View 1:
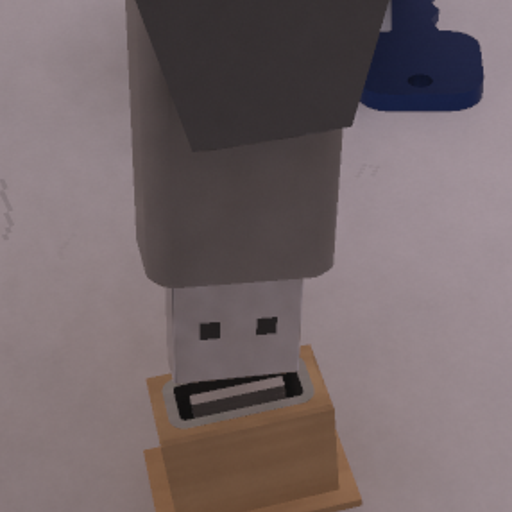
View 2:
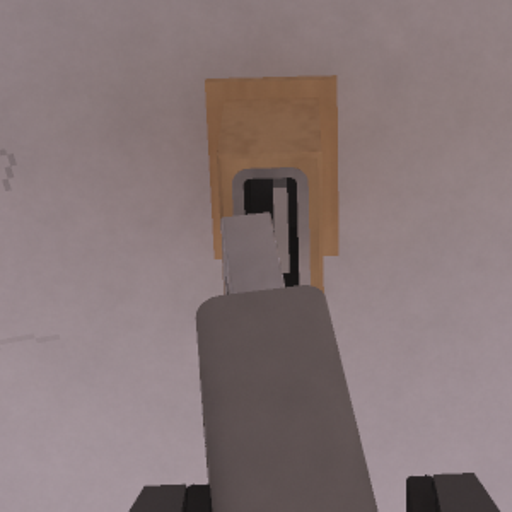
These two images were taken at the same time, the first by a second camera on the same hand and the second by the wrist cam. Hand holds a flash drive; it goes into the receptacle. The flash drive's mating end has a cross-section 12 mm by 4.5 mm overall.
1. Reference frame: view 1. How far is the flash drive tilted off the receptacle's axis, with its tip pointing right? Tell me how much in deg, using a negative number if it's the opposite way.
-7
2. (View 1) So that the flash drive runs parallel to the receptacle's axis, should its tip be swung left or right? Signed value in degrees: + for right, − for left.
7
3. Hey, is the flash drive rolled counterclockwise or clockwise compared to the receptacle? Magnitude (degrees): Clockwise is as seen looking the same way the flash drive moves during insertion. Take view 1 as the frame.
0°
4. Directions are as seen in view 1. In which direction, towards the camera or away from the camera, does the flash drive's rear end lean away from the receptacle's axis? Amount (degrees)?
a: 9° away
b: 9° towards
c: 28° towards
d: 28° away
a
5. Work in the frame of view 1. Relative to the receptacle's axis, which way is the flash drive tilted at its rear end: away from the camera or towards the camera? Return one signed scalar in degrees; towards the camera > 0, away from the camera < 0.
-9
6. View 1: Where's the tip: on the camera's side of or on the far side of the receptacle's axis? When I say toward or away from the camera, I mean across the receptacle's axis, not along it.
Camera's side
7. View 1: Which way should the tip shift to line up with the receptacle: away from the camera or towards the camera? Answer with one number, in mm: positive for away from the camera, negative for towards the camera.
2.1
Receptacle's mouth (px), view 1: (238, 390)
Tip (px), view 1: (233, 366)
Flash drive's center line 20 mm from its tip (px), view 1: (235, 173)
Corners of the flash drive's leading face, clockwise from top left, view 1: (166, 359), (288, 347), (299, 373), (173, 385)
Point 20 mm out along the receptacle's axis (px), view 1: (215, 232)
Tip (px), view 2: (247, 265)
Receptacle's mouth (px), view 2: (271, 235)
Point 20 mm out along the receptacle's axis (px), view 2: (267, 370)
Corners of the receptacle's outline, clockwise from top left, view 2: (243, 178), (296, 177), (299, 290), (248, 292)
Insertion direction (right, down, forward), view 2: [-0.04, -0.32, 0.94]
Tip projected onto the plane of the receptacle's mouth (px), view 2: (249, 233)
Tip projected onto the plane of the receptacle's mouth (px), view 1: (238, 406)
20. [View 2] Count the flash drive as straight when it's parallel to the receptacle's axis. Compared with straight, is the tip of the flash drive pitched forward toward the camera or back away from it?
The tip is pitched forward toward the camera.
